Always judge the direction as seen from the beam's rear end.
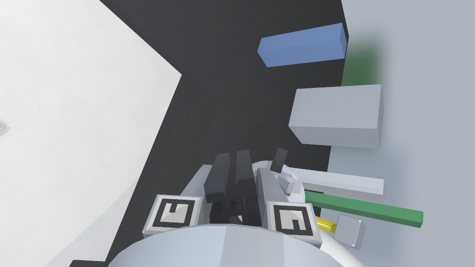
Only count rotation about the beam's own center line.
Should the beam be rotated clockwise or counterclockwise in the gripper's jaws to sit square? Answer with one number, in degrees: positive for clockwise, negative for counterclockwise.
13
